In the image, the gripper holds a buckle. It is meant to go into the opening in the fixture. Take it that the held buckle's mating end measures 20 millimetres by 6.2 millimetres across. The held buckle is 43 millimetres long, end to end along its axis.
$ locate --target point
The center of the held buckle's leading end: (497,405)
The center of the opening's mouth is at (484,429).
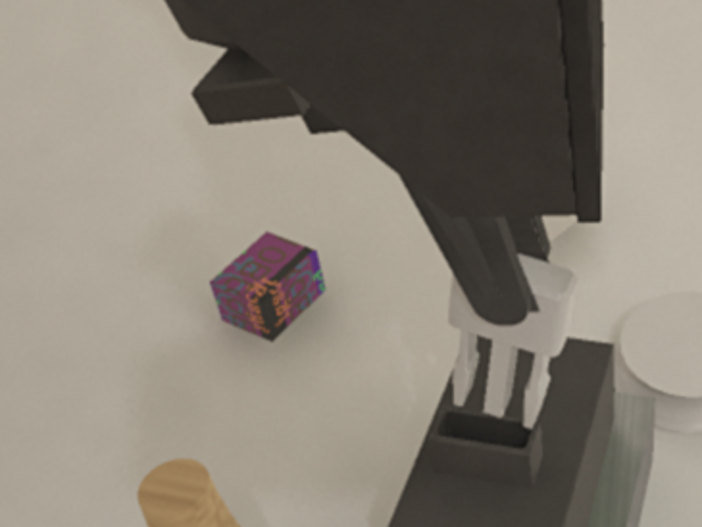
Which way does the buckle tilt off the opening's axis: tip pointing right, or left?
Left

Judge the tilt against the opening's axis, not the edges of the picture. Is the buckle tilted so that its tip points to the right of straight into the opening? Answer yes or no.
no
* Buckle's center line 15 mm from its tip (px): (503,360)

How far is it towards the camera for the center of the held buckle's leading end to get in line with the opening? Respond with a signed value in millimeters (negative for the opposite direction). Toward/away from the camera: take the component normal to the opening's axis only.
-3.7

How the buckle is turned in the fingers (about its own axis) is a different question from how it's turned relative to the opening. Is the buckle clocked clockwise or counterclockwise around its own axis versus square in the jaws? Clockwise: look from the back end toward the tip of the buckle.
Clockwise
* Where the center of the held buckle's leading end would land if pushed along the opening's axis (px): (501,440)

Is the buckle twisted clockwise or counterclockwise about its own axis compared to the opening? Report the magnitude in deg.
4° clockwise

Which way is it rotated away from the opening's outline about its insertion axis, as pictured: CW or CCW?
CW
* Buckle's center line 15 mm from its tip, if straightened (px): (492,359)

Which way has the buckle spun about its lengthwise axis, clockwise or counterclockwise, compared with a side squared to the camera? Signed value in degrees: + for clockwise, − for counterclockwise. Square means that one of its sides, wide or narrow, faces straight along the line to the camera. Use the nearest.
14
